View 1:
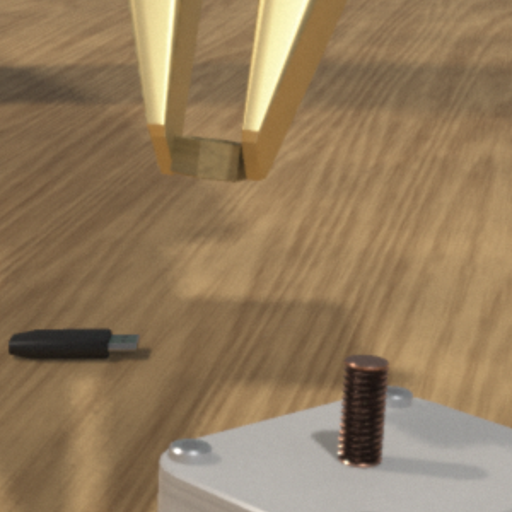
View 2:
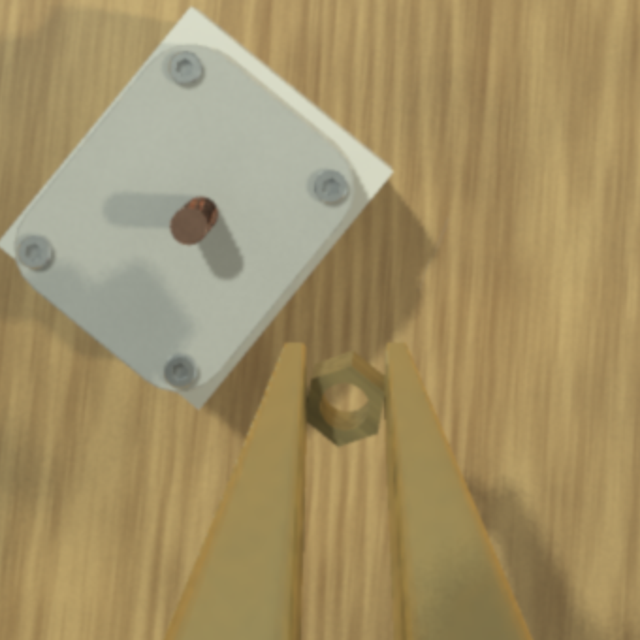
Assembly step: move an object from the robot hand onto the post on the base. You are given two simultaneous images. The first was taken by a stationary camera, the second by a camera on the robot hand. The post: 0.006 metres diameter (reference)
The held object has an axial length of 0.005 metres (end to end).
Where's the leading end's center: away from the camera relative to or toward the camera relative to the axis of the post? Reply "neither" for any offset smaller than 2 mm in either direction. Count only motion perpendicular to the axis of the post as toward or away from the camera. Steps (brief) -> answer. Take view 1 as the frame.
View 1: leading end at [208, 176], post at [366, 360]
View 2: leading end at [347, 389], post at [188, 226]
Let g be the gap along the axis, d the offset away from view 1's camera, and s the offset to the right in view 1
s ≈ -22.6 mm
In view 1 it looks 23.9 mm out along the axis: 0.96 g + 0.28 d + 0.02 s = 23.9
In view 2 it looks 30.4 mm across the axis (right is positive): 0.77 d - 0.64 s = 30.4
Solving: g = 19.3 mm, d = 20.7 mm
=> away
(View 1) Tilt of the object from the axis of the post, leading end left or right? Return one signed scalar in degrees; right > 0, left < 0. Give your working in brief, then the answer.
Leading end at [208, 176]
10 mm back along its center line: [217, 105]
If it were straight, that would be at [211, 105]
The difference has a component of 5.7 px right
At about 7.23 px/mm, that's 5.7 / 7.23 = 0.8 mm
Its tail end leans asin(0.8 / 10) = 5° that way, so its leading end points left
=> -5
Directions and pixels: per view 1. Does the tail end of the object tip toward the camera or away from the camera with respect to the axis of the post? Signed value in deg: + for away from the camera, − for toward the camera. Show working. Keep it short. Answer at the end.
If it were straight, the object would be seen about 80° from end-on
It's seen about 85° from end-on
Its tail end leans 85 - 80 = 5° away from the camera, so its leading end points toward the camera
=> 5
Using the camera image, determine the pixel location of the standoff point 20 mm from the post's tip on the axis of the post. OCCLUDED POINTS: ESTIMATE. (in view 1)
[377, 208]
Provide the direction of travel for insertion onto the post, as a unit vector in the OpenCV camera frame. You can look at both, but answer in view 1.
[-0.05, 0.97, 0.25]
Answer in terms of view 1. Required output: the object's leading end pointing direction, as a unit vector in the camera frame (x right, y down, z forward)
[-0.13, 0.98, 0.16]
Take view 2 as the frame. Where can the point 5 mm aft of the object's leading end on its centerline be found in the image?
[344, 406]
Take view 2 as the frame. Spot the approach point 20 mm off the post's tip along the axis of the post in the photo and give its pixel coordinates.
[163, 251]
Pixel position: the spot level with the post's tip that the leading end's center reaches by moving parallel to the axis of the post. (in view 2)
[346, 346]
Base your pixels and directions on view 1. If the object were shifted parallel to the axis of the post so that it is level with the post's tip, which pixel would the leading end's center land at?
[202, 310]
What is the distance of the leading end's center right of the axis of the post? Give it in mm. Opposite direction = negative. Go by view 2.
24.4
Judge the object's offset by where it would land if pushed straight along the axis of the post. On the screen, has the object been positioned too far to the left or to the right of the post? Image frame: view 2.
It has been positioned too far to the right.
